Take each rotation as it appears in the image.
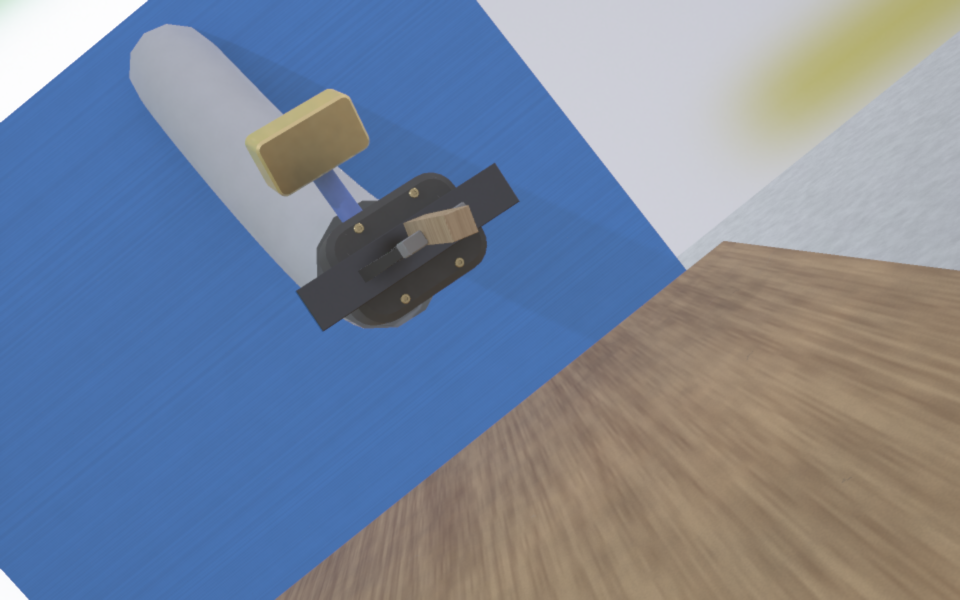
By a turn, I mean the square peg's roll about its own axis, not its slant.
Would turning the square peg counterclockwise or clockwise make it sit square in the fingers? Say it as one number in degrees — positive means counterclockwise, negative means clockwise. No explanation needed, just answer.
+10.8
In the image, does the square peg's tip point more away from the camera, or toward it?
Toward
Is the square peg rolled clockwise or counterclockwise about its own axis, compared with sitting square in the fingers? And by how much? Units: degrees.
Clockwise, 10.8°
